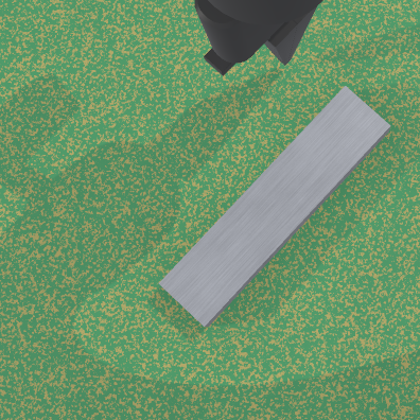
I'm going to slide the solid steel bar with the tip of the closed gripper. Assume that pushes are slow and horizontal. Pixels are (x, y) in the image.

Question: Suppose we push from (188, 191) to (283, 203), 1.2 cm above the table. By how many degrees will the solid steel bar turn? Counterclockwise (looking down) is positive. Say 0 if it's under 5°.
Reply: 0
